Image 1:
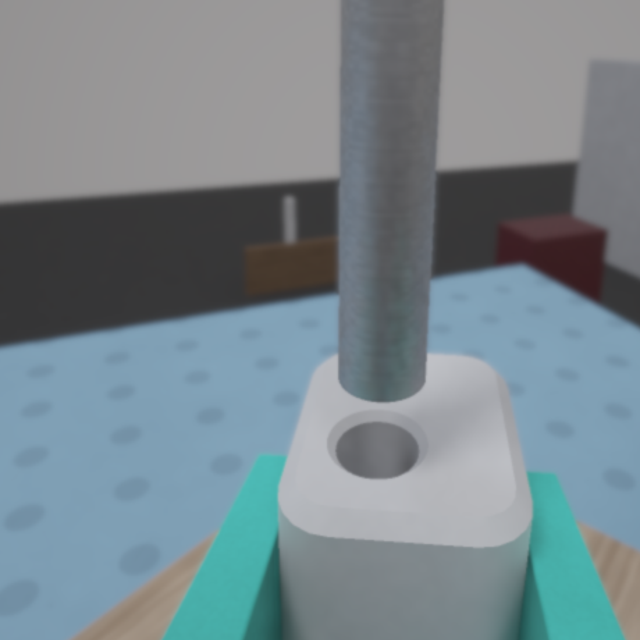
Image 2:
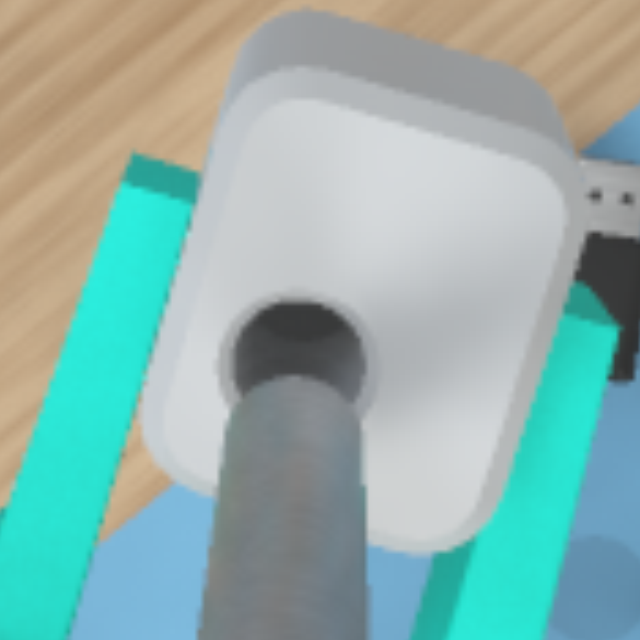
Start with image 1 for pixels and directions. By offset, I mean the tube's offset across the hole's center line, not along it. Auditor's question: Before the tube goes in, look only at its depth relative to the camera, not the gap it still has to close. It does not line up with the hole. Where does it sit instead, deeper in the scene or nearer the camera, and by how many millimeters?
Nearer the camera, 2 mm

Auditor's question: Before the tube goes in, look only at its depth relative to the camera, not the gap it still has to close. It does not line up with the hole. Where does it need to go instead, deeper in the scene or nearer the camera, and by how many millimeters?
Deeper in the scene, 2 mm
